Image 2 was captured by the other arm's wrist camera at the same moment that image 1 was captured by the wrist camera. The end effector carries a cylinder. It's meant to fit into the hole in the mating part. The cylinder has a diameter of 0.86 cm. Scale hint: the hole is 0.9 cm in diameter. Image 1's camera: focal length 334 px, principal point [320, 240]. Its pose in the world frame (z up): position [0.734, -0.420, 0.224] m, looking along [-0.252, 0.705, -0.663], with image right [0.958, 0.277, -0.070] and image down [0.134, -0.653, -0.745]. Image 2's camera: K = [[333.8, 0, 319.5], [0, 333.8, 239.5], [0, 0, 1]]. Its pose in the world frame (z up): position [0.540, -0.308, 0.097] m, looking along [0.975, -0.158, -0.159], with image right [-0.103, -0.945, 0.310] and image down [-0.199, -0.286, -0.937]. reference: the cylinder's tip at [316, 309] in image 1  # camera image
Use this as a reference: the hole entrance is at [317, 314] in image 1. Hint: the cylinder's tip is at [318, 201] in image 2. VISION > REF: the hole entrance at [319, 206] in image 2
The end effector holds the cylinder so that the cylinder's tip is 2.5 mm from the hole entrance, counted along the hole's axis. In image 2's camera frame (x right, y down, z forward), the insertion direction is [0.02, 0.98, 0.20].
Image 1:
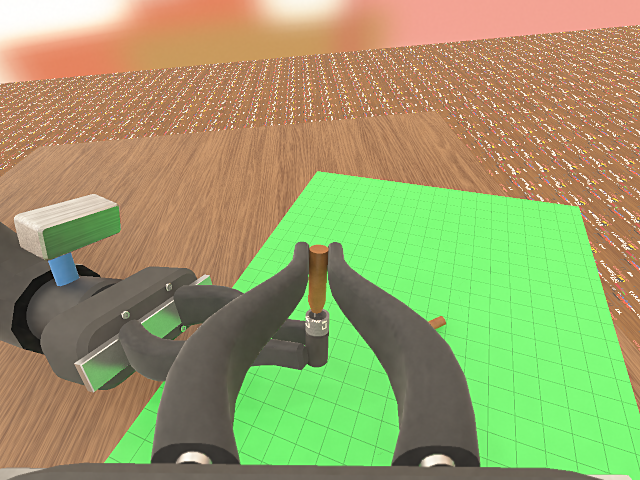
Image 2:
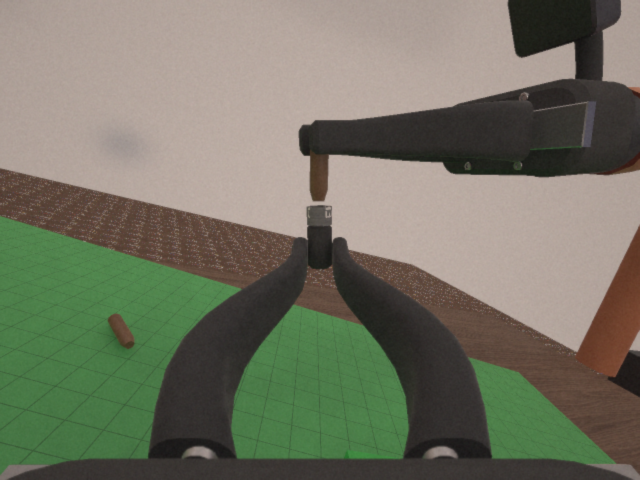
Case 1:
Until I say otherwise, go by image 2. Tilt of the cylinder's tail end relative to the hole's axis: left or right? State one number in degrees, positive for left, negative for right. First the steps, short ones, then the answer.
Leading end at [318, 201]
20 mm back along its center line: [319, 157]
If it were straight, that would be at [317, 157]
The difference has a component of 1.8 px right
At about 2.19 px/mm, that's 1.8 / 2.19 = 0.8 mm
Its tail end leans asin(0.8 / 20) = 2° that way, so its leading end points left
Final answer: -2
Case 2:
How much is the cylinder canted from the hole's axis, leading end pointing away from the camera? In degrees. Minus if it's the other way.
-2
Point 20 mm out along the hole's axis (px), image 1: [318, 279]
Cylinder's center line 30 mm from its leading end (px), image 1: [318, 256]
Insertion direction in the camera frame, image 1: [-0.02, 0.92, 0.40]
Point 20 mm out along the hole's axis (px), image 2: [318, 162]
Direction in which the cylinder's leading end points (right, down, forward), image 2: [-0.03, 0.98, 0.17]
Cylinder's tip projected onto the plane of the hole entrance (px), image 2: [318, 206]
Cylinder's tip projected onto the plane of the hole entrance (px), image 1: [316, 314]
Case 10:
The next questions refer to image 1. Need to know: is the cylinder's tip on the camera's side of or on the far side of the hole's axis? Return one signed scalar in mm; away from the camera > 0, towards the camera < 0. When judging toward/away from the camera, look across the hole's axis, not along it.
0.6
